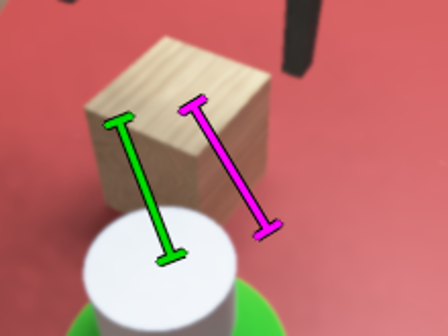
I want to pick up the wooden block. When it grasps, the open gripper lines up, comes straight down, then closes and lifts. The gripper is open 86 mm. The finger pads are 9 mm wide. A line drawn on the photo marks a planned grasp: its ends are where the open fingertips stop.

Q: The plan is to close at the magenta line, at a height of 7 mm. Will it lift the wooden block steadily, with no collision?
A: No.
